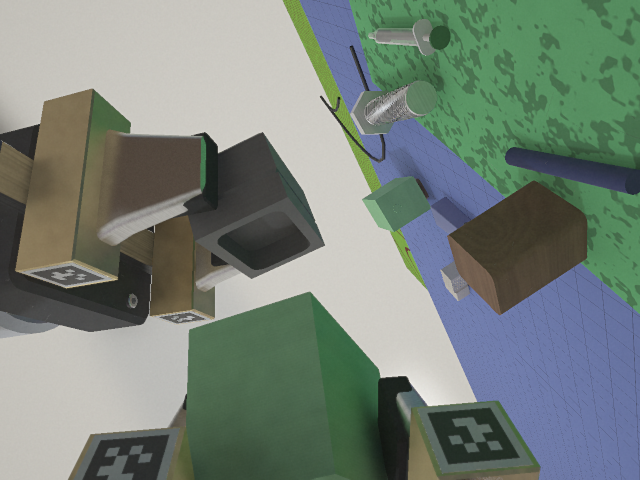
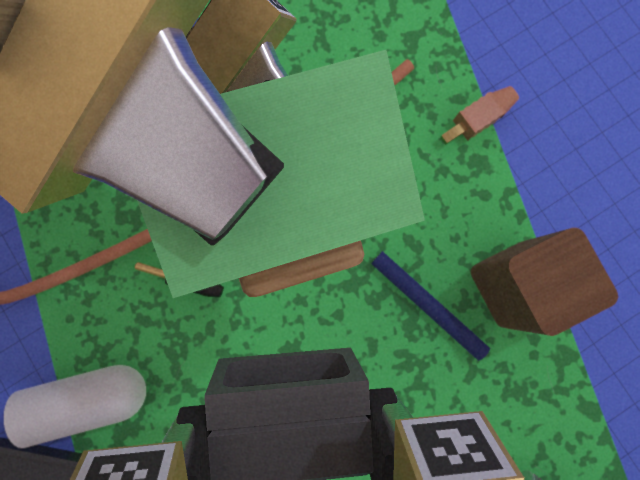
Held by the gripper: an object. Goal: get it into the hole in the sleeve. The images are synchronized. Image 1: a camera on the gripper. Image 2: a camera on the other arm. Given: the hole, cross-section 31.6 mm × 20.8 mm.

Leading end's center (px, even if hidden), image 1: (294, 328)
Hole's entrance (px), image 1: (267, 243)
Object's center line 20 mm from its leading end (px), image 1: (302, 397)
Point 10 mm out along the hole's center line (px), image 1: (277, 272)
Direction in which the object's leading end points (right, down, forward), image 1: [-0.13, -0.80, 0.59]
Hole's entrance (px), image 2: (286, 368)
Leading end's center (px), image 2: (302, 270)
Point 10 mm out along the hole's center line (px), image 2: (284, 330)
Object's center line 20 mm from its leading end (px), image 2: (280, 195)
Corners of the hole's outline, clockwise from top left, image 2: (229, 361), (341, 351), (352, 376), (220, 388)
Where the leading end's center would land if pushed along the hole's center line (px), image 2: (308, 368)
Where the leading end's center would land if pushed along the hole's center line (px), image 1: (268, 251)
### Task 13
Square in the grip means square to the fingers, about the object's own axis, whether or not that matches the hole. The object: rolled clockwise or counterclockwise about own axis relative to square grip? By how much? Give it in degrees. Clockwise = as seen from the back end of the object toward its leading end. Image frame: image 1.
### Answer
22.3° counterclockwise
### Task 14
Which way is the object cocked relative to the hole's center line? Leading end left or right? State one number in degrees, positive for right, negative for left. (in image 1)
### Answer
11.3
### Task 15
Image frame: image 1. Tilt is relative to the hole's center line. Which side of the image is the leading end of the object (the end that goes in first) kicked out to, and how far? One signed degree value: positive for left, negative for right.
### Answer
-11.3°
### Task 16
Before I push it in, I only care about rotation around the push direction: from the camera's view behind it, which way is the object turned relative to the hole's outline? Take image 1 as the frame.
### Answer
Counterclockwise
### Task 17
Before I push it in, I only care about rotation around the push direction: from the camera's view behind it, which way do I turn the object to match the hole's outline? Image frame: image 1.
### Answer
Clockwise
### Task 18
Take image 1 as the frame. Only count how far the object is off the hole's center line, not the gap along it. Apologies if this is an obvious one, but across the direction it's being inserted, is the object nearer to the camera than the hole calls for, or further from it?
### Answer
further
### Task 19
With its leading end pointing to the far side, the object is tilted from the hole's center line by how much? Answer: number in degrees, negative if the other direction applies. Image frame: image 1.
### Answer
10.6
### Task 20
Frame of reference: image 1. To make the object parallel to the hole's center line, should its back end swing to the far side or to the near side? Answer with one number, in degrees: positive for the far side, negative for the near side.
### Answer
10.6
